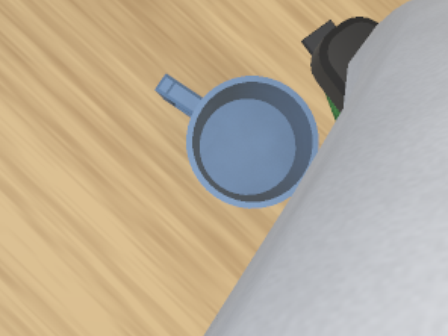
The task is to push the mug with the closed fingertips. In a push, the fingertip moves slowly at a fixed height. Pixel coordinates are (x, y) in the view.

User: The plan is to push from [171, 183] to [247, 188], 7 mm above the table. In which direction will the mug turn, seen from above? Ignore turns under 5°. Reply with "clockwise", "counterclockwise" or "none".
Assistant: counterclockwise
